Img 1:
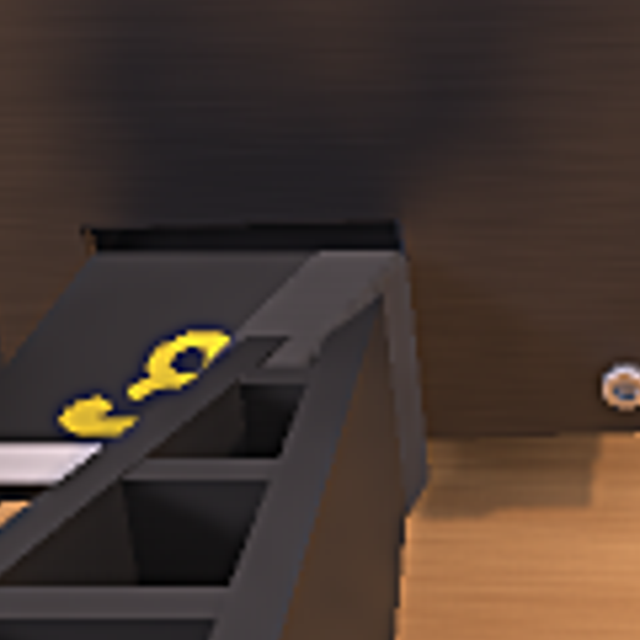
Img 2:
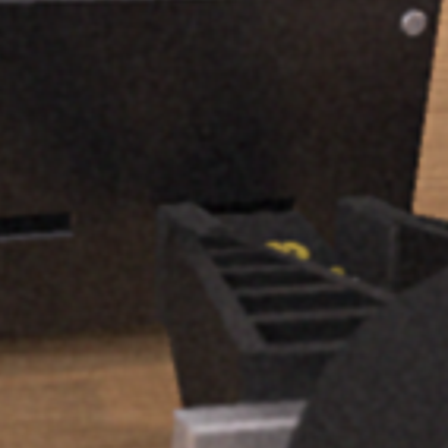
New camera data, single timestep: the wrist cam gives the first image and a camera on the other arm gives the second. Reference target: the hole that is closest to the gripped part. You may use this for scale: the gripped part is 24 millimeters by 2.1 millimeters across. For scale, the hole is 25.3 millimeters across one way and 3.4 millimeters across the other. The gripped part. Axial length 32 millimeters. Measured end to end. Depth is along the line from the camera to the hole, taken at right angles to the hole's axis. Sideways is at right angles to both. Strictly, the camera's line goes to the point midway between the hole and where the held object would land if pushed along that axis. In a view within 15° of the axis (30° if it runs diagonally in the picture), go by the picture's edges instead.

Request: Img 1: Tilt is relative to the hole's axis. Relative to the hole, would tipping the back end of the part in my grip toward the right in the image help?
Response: Yes
